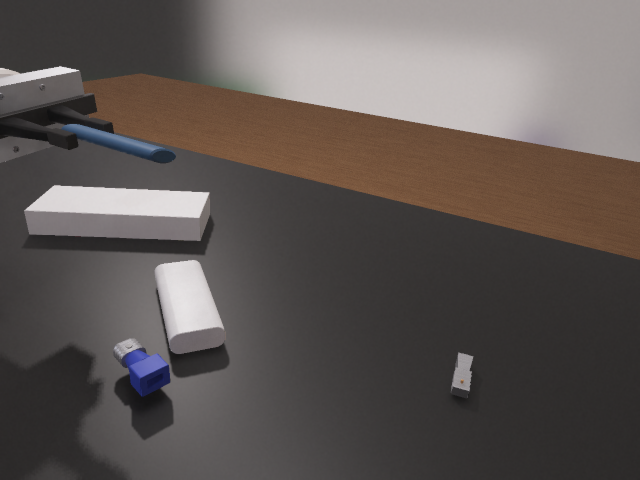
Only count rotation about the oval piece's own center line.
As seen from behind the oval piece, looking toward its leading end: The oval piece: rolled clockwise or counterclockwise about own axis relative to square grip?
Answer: Counterclockwise

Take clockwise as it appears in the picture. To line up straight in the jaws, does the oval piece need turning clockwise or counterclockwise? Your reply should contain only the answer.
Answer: Counterclockwise

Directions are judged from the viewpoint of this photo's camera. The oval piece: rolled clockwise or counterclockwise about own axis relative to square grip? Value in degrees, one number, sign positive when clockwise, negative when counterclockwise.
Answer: 19.9
